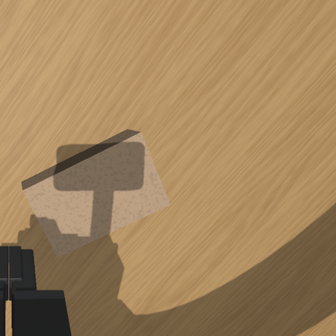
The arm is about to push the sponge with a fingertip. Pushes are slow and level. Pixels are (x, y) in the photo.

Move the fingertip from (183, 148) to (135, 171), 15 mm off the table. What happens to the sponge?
It slides along with almost no turn.
